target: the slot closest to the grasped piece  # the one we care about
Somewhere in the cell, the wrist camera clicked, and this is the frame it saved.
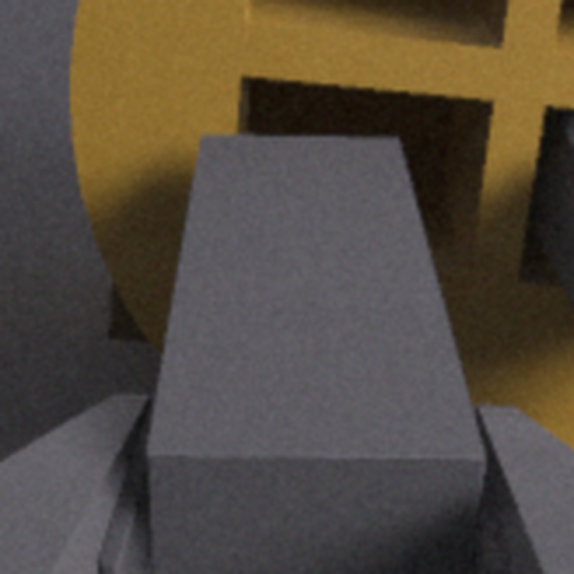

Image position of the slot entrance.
[358, 179]

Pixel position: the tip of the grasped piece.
[298, 197]

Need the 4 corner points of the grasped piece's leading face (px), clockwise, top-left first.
[201, 134], [398, 137], [392, 259], [202, 256]

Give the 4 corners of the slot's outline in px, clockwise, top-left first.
[240, 75], [494, 100], [469, 278], [227, 255]

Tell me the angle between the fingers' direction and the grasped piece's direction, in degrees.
5°

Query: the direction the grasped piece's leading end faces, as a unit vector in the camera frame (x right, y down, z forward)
[-0.02, -0.45, 0.89]

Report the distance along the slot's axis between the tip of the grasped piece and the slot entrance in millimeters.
Hard to tell from nearly end-on: about 0 to 11 mm. A look from the side would settle it.

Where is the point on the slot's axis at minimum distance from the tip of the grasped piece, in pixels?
[358, 184]

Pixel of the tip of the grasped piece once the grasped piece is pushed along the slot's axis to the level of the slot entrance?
[299, 192]

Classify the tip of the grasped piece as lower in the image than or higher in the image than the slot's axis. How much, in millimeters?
Lower, 1.7 mm

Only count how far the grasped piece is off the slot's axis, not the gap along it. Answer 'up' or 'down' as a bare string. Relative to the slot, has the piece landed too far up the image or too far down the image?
down

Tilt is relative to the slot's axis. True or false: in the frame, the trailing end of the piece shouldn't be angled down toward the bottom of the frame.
True

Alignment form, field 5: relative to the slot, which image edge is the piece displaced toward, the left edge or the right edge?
Left edge

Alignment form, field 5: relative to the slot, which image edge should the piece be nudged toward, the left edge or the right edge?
Right edge

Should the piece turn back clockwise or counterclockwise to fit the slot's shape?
clockwise

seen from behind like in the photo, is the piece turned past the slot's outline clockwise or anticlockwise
anticlockwise

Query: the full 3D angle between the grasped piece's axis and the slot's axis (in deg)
3°
